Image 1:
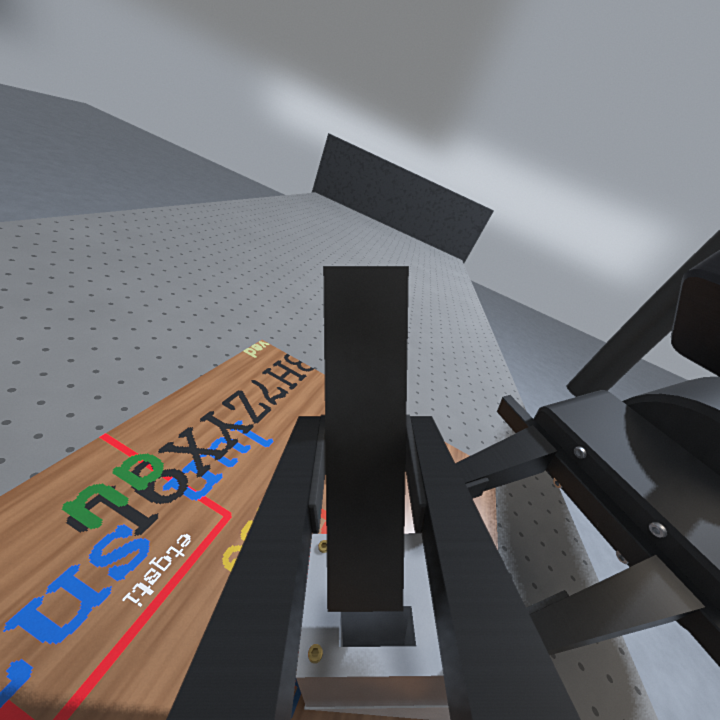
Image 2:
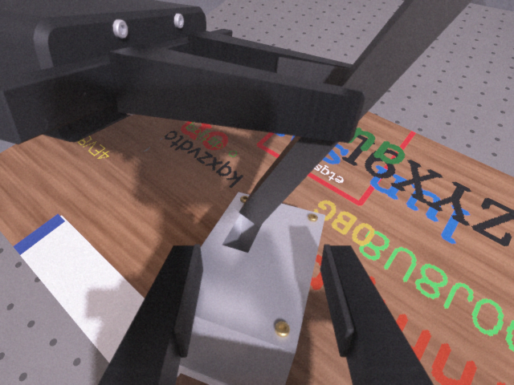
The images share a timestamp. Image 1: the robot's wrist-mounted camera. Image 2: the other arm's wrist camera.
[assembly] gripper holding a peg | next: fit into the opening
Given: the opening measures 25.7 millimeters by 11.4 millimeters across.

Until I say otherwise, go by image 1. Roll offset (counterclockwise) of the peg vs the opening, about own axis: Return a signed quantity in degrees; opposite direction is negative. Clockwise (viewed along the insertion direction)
-0.3
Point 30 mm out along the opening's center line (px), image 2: (251, 170)
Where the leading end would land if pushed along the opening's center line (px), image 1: (364, 614)
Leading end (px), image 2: (258, 203)
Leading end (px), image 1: (365, 598)
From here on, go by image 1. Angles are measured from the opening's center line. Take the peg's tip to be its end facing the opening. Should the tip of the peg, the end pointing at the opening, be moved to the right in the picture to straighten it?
No
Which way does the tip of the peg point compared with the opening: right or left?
Right
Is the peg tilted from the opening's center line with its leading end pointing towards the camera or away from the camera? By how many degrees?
26.7° towards
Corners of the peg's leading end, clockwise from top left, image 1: (330, 586), (399, 586), (403, 611), (327, 611)
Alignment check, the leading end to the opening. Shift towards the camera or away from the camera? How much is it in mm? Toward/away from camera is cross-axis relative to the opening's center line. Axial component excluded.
3 mm towards
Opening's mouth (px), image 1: (376, 625)
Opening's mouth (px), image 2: (245, 229)
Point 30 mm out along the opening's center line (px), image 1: (379, 585)
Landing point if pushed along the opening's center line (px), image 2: (255, 225)
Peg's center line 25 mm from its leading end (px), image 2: (292, 163)
